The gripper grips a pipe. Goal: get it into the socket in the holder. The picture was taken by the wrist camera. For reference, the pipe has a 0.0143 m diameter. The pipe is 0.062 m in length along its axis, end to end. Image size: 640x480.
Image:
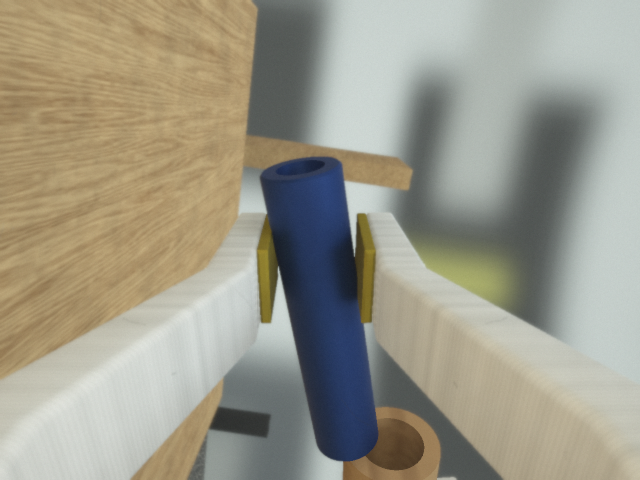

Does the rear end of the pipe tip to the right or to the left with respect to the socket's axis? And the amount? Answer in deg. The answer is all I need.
left, 9°

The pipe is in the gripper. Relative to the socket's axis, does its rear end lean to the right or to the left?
left

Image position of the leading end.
(346, 434)

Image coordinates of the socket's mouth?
(391, 442)

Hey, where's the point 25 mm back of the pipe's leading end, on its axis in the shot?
(331, 345)

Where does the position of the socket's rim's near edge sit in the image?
(391, 470)

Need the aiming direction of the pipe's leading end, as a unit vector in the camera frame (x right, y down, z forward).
[0.15, 0.90, 0.41]

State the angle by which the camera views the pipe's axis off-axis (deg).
43°

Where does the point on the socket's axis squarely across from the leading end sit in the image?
(392, 436)
